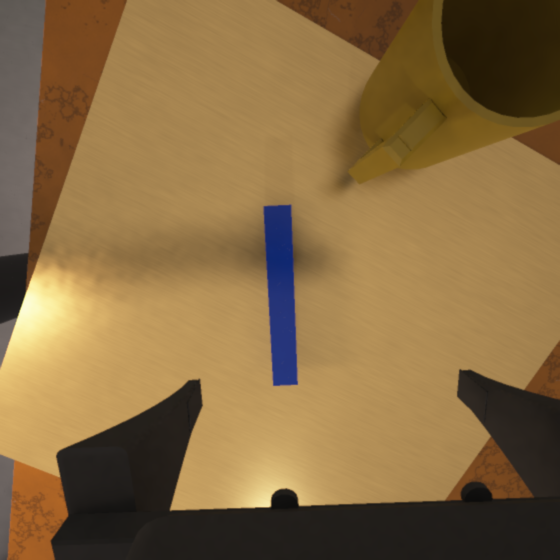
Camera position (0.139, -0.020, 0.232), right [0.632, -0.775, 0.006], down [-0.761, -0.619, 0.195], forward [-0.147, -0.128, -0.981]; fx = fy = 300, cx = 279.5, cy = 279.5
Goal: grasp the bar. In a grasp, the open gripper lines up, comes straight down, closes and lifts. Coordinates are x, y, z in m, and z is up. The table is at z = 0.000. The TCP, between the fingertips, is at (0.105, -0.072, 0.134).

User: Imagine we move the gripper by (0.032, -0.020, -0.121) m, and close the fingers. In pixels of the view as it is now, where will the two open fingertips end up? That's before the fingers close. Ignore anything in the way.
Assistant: (289, 286) and (412, 281)

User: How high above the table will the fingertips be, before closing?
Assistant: 0.013 m

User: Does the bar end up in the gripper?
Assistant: No
